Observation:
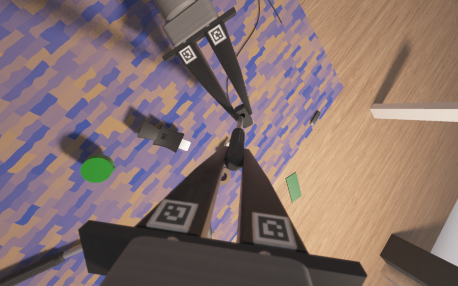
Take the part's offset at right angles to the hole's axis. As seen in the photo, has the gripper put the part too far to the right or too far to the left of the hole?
It has put it too far to the left.

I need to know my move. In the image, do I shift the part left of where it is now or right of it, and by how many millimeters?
Right of it, 3 mm

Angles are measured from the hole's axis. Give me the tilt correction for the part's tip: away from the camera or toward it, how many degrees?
Toward the camera, 6°

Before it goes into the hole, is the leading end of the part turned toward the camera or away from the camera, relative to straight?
away

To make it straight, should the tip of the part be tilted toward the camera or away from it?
The tip should be tilted 6° toward the camera.

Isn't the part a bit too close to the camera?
No

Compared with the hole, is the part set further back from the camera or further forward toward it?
Further back

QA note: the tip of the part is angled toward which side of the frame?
Right

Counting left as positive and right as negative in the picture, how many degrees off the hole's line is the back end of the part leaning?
4°

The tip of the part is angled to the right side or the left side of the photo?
It is angled to the right side.
